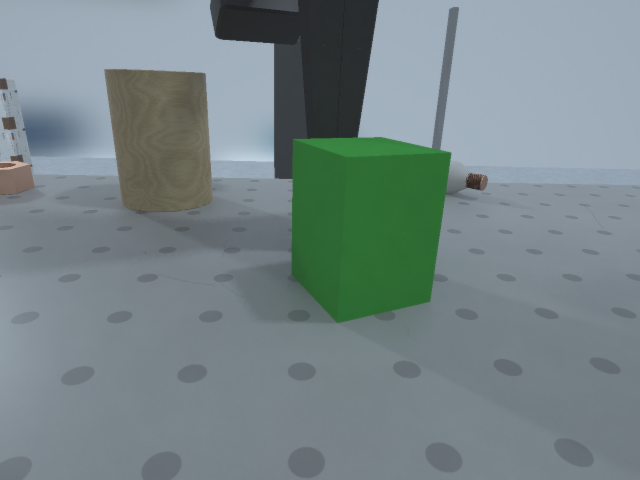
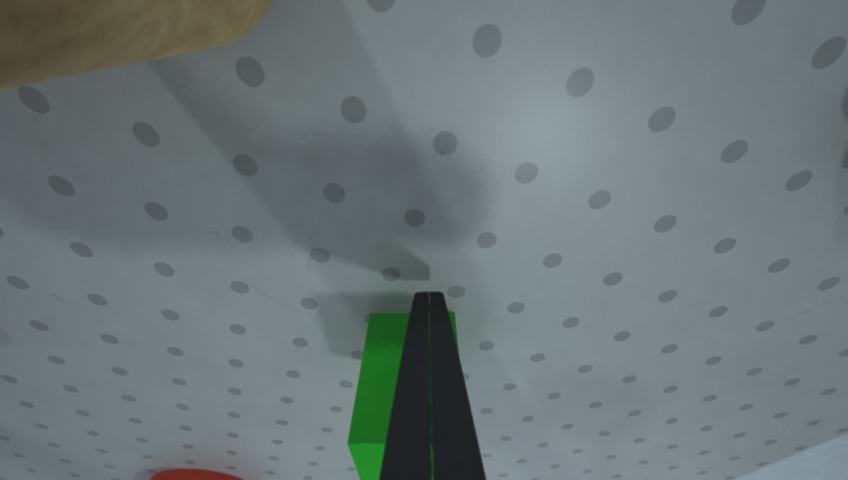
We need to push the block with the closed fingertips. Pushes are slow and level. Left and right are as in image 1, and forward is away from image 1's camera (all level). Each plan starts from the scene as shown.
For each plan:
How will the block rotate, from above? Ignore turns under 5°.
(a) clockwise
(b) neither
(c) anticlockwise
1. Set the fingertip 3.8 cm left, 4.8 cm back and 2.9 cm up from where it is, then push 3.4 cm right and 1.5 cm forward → a
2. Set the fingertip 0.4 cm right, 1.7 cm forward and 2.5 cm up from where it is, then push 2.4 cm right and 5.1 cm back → a
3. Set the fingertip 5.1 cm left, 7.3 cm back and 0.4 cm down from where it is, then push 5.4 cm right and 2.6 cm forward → b
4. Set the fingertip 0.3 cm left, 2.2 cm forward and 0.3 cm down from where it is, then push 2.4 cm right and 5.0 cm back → a
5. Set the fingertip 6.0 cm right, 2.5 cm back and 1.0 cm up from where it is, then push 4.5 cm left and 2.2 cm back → a
